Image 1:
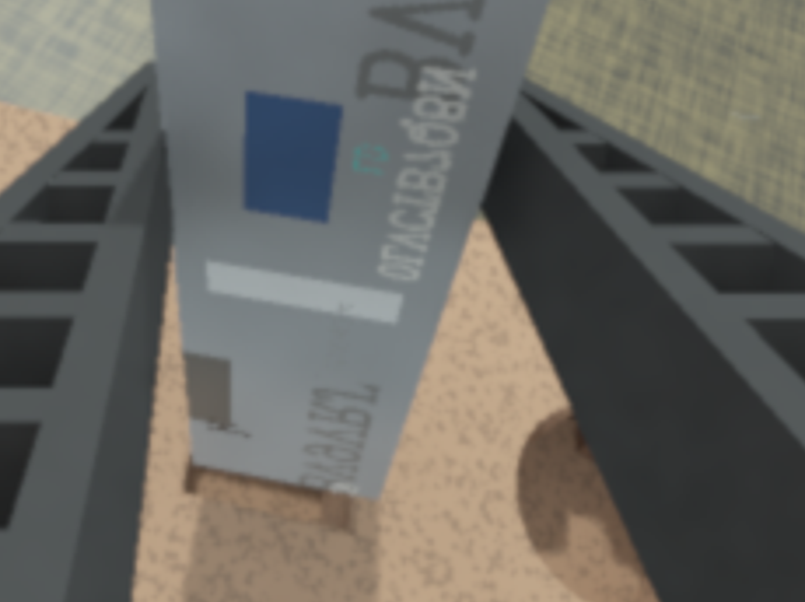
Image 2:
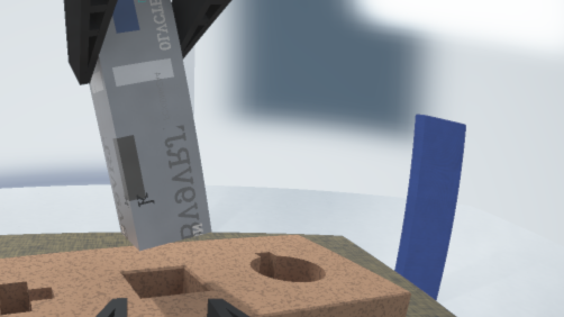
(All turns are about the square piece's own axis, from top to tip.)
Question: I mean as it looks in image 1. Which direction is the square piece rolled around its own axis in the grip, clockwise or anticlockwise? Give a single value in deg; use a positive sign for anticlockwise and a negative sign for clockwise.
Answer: -11
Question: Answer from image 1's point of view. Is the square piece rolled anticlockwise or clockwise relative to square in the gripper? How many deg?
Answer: Clockwise, 11 degrees
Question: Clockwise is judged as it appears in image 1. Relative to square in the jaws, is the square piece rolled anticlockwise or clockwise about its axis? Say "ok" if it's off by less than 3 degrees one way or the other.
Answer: Clockwise
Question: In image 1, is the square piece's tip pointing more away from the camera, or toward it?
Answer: Away
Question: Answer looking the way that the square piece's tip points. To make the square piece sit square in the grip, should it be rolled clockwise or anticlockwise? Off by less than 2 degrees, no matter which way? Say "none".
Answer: Anticlockwise
